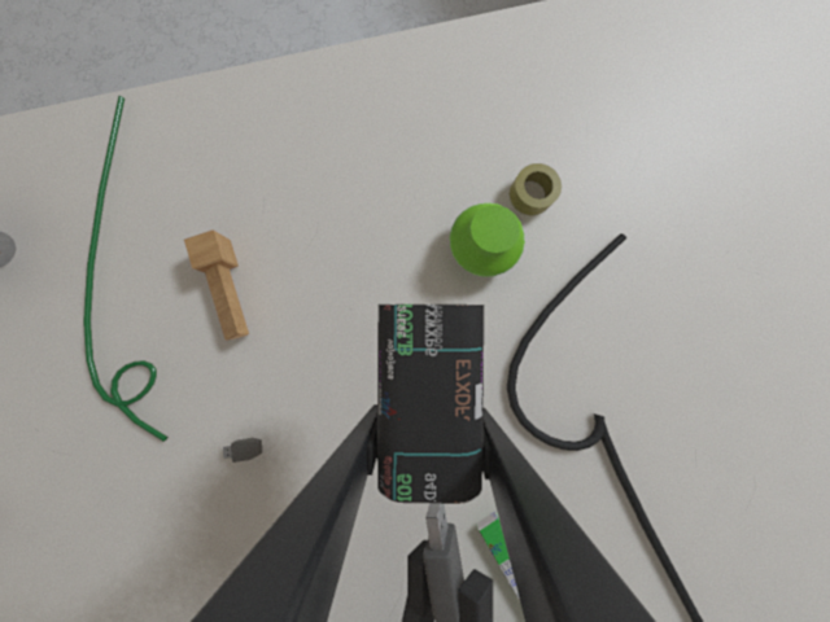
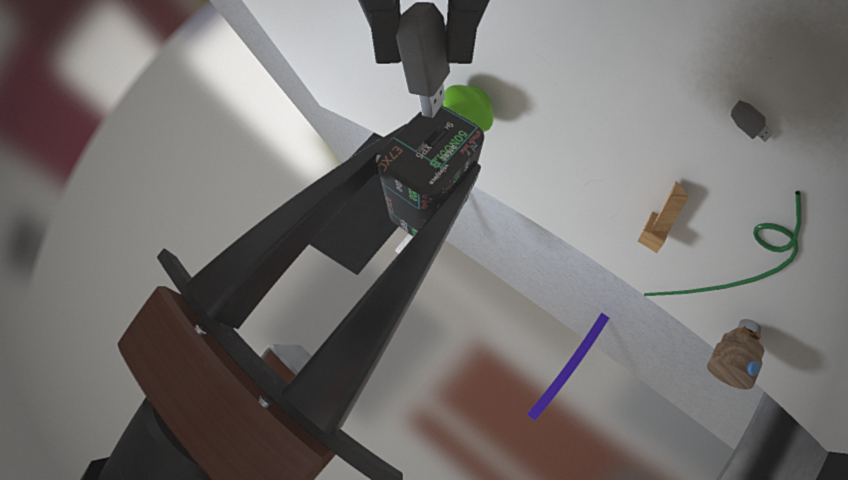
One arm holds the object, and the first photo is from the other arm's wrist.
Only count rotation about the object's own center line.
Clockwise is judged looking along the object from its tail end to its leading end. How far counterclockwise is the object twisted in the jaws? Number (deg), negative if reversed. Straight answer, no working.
-25

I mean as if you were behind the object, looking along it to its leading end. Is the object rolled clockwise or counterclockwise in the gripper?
clockwise

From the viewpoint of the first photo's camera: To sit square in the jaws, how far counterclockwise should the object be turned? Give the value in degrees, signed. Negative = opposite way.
-25

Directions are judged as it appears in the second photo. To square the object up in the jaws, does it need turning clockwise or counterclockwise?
counterclockwise
